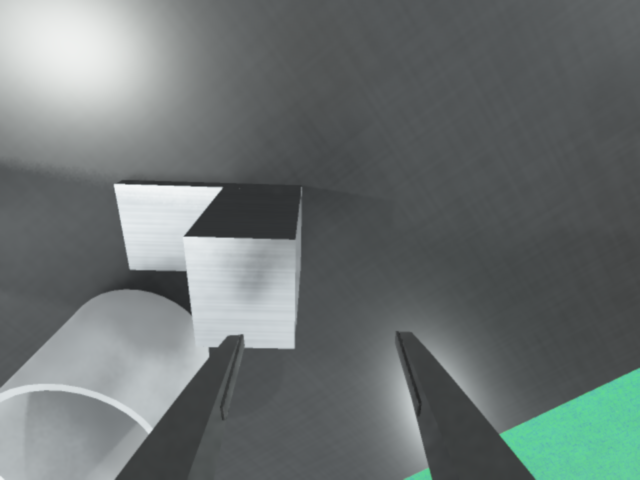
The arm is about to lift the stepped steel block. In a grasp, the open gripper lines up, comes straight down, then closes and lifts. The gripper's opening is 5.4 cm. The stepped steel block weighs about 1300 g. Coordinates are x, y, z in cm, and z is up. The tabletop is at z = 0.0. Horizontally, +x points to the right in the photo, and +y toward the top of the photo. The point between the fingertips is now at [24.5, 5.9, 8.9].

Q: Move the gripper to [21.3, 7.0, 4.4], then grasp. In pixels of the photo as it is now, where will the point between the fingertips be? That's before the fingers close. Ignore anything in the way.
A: [249, 257]

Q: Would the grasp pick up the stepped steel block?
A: Yes.

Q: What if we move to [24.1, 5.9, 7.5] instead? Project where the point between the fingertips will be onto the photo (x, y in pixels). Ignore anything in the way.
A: [309, 315]

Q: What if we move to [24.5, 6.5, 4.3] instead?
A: [318, 264]
